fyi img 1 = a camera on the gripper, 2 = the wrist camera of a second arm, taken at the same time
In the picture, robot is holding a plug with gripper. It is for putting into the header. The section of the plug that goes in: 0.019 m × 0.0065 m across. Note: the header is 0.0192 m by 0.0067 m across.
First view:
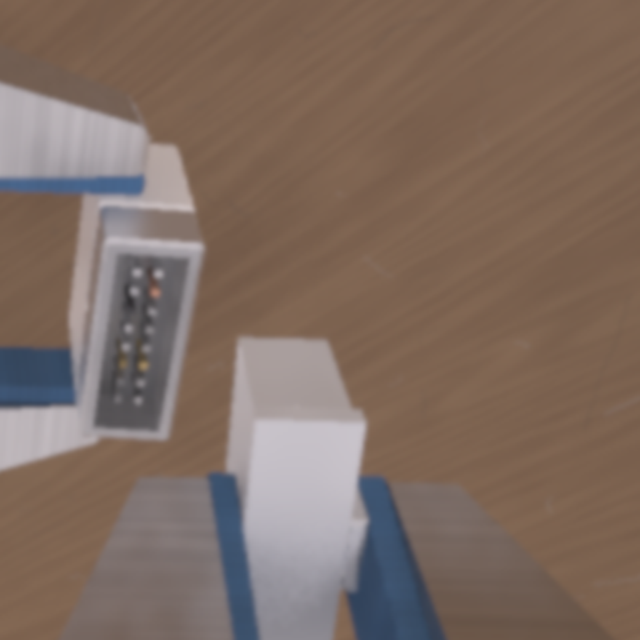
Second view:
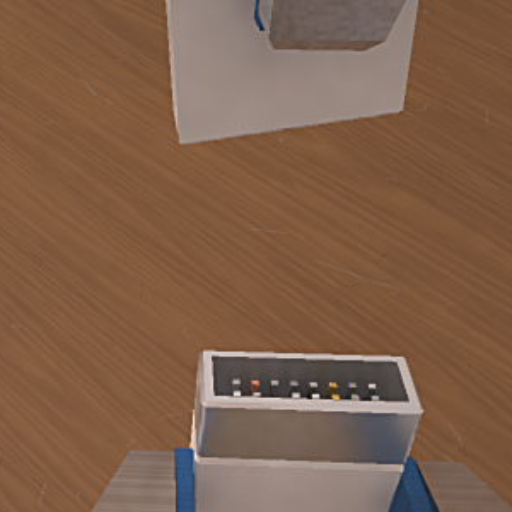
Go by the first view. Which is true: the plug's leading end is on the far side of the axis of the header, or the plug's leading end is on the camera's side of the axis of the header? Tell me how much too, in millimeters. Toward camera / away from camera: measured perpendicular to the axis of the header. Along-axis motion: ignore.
Camera's side, 2 mm
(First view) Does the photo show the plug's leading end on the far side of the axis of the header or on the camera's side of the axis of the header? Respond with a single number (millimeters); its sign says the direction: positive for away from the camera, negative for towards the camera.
-2
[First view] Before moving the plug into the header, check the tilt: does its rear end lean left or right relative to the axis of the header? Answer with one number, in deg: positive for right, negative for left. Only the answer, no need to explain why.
-2.3
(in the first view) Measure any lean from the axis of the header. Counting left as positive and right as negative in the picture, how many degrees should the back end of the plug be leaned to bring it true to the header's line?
-2.3°
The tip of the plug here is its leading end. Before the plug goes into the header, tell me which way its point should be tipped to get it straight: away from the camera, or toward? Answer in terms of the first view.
Toward
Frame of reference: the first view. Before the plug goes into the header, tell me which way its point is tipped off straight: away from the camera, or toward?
Away
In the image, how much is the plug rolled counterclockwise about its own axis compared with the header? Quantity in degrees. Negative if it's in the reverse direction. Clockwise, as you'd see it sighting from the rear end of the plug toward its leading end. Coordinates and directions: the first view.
4.6
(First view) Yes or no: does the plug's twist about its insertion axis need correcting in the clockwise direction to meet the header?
Yes
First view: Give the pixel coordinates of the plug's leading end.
(269, 449)
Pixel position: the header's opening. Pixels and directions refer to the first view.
(139, 346)
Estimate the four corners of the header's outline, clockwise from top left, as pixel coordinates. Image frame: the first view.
(116, 252), (190, 257), (159, 431), (92, 427)
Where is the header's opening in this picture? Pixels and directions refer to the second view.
(307, 378)
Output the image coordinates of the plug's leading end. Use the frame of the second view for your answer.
(283, 113)
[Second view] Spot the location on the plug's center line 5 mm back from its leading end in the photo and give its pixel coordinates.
(284, 55)
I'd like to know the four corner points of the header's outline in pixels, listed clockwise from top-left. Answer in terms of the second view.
(211, 356), (396, 361), (409, 402), (213, 395)
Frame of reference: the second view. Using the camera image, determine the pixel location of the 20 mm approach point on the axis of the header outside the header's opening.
(347, 191)
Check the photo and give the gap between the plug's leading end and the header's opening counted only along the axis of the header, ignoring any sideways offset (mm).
24 mm
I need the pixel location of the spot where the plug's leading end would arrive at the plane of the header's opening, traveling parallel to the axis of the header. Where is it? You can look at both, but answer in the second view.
(250, 334)
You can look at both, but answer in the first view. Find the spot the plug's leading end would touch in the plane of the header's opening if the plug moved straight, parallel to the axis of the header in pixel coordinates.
(227, 303)
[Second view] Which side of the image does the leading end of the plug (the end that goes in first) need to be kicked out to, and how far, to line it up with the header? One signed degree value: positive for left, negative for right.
6.0°
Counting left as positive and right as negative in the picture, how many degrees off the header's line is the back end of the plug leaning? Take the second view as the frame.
6.0°
